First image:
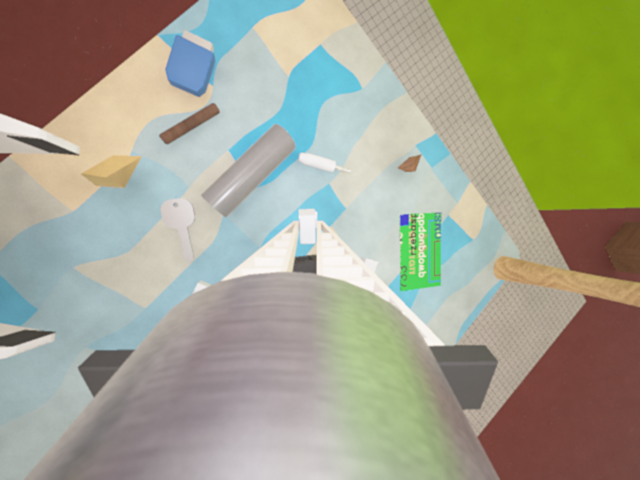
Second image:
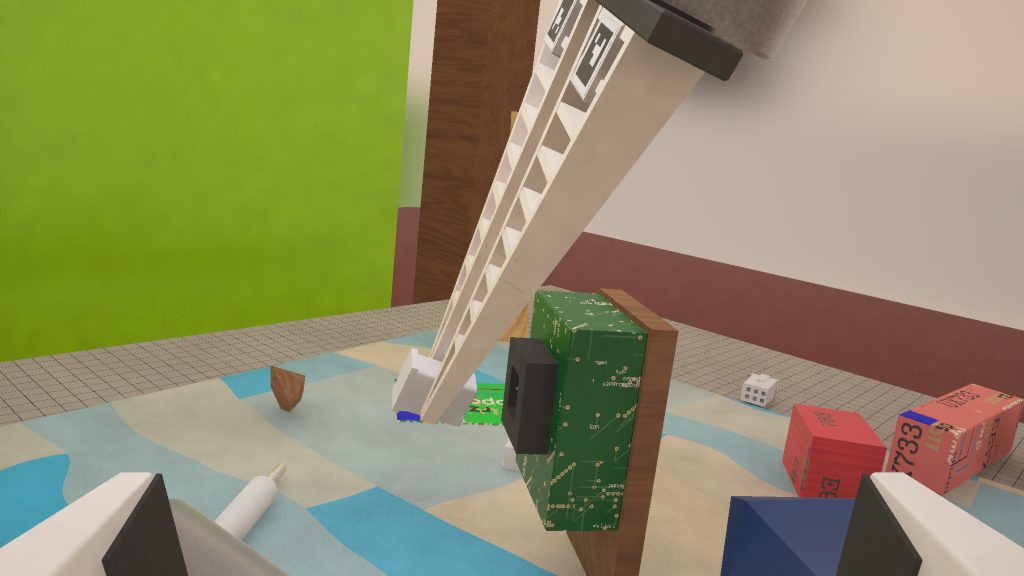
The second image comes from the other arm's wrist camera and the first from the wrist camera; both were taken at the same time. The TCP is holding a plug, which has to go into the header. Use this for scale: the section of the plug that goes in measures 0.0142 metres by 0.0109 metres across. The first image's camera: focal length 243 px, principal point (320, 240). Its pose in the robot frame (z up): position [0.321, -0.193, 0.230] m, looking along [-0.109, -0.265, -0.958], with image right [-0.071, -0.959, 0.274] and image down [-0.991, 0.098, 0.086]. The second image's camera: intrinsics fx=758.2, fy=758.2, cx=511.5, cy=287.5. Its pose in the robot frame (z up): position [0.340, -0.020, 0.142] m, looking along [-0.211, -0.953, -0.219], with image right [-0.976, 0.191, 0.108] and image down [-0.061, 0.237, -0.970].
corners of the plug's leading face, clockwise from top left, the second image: (475, 371), (478, 391), (459, 428), (456, 408)
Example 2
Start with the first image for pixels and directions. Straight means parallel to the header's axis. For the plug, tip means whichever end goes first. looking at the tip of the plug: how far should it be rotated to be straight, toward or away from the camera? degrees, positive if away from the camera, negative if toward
-17°
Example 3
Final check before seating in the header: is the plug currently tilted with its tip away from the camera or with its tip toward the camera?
It is tilted with its tip 17° away from the camera.
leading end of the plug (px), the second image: (467, 399)
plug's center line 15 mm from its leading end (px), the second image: (420, 385)
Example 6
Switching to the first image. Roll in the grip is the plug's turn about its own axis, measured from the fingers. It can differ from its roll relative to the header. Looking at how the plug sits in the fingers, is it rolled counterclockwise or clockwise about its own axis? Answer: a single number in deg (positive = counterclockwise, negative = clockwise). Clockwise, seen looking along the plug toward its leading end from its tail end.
4
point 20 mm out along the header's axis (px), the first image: (302, 231)
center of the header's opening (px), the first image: (304, 258)
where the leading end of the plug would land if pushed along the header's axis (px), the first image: (309, 257)
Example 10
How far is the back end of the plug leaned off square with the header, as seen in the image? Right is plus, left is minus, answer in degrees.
2°
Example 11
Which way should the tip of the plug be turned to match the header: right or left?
Right
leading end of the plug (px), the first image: (307, 239)
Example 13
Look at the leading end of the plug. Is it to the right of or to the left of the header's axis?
right
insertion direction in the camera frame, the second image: [0.98, 0.06, 0.21]
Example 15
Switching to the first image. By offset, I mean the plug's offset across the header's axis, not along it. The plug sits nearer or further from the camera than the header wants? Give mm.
Further, 5.2 mm.
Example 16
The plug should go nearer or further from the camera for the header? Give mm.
Nearer, 5.2 mm.
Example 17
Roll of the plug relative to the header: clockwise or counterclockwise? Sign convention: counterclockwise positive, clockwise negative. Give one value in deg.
-12
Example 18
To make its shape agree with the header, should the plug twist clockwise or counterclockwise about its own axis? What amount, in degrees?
12° counterclockwise
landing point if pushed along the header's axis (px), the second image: (508, 401)
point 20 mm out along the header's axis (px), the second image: (446, 391)
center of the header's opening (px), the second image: (513, 393)
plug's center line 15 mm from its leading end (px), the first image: (307, 220)
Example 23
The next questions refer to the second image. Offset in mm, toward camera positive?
-5.9 mm
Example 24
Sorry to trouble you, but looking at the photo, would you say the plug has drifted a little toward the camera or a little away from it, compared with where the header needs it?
away
